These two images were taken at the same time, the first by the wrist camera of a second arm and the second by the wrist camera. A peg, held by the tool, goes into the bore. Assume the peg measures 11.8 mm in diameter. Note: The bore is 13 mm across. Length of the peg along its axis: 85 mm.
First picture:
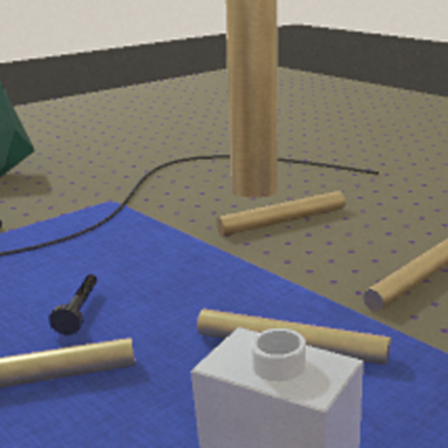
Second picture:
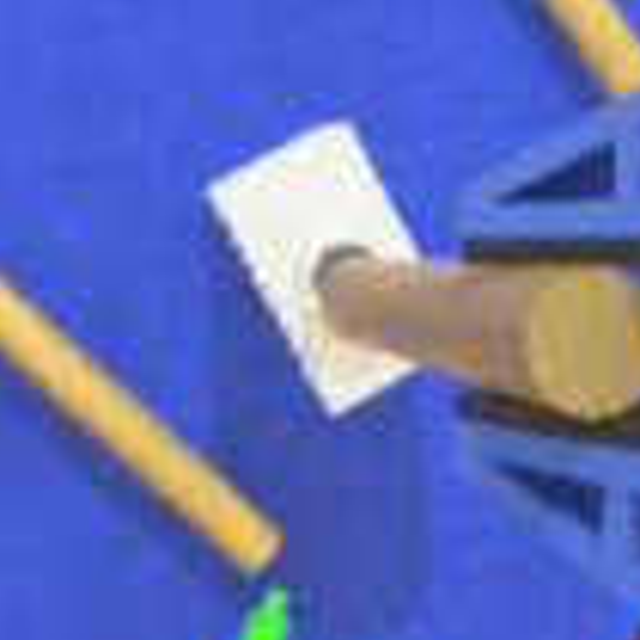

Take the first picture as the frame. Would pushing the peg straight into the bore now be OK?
No. Tilt the peg's tail end 6 degrees to the near side, pivoting on its tip. Move the peg 5 mm right and 1 mm to the far side. Then guide it straight in.
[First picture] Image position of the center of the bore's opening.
(278, 342)
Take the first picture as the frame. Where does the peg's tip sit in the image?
(254, 191)
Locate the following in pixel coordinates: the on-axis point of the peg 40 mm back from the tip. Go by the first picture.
(251, 22)
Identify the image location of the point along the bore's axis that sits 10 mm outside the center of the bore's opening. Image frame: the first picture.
(277, 313)
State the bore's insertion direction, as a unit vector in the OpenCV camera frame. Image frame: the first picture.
[0.00, 0.87, 0.49]
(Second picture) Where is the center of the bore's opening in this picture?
(347, 279)
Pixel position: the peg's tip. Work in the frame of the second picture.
(360, 301)
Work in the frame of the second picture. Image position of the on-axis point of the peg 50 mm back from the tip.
(466, 319)
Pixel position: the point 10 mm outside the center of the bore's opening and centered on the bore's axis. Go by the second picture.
(356, 285)
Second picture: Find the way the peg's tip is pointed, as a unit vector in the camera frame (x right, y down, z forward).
[-0.24, -0.03, 0.97]
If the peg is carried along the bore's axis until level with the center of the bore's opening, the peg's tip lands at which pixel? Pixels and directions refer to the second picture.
(320, 270)
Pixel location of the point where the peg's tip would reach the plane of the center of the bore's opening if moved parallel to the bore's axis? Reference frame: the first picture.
(261, 345)
